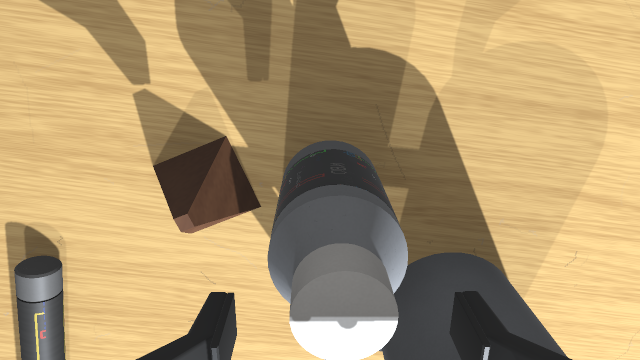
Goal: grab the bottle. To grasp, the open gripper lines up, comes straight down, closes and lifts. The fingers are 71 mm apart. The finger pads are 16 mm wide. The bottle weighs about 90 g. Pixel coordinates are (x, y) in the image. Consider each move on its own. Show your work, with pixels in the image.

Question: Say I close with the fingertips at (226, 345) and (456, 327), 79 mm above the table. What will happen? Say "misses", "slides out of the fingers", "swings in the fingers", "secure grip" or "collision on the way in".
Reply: Way in: clear.
The fingers overlap it by 17 mm from their tips.
They meet a corner or a slope.
That's too steep for friction to hold.
Answer: slides out of the fingers

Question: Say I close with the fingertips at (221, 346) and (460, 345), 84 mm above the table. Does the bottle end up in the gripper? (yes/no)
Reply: Way in: clear.
The fingers overlap it by 12 mm from their tips.
They meet a corner or a slope.
That's too steep for friction to hold.
Answer: no

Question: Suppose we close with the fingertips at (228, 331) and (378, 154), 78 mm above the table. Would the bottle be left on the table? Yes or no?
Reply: Way in: clear.
The fingers overlap it by 17 mm from their tips.
They meet a corner or a slope.
That's too steep for friction to hold.
Answer: Yes

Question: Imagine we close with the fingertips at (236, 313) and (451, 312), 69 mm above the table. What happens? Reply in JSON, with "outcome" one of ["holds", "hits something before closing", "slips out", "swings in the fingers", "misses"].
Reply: Way in: clear.
The fingers overlap it by 26 mm from their tips.
They meet a corner or a slope.
That's too steep for friction to hold.
Answer: {"outcome": "slips out"}
